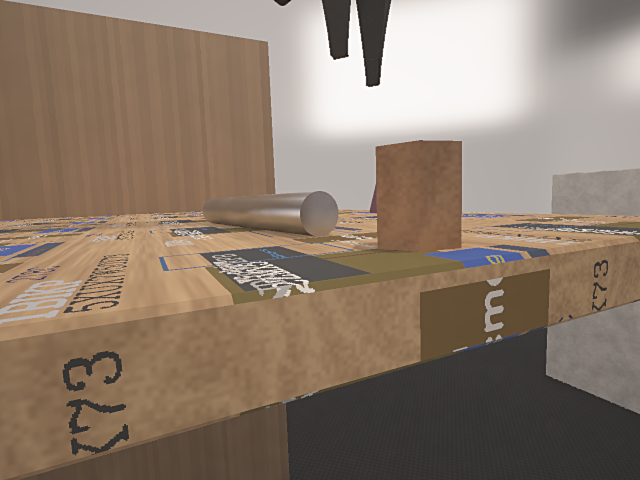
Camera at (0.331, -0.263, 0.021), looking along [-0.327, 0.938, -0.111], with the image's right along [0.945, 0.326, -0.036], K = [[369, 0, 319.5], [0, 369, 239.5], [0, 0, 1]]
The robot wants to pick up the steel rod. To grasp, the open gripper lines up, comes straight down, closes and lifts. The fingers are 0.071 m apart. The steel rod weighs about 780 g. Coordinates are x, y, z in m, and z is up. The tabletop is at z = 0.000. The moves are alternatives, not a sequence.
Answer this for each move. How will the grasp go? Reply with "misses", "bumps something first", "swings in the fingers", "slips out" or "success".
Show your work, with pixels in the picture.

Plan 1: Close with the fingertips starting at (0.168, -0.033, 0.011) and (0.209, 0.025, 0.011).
Open fingertips: (212, 215) and (294, 211)
Their height above the table: 0.011 m
Way in: clear.
The fingers overlap it by 0.014 m from their tips.
Width at the pads: 0.025 m
Once gripped, the pads press on it head-on.
Weight: about 780 g
Center of mass: (252, 212), 0.002 m horizontally from the middle of where it's gripped
The pads can hold that.
Answer: success

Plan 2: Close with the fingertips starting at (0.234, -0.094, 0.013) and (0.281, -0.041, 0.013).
Open fingertips: (249, 218) and (360, 211)
Their height above the table: 0.013 m
Way in: clear.
The fingers overlap it by 0.013 m from their tips.
Width at the pads: 0.025 m
Once gripped, the pads press on it about 5° from head-on.
Weight: about 780 g
Center of mass: (252, 212), 0.095 m horizontally from the middle of where it's gripped
That's more twist than the pads can resist.
Answer: swings in the fingers
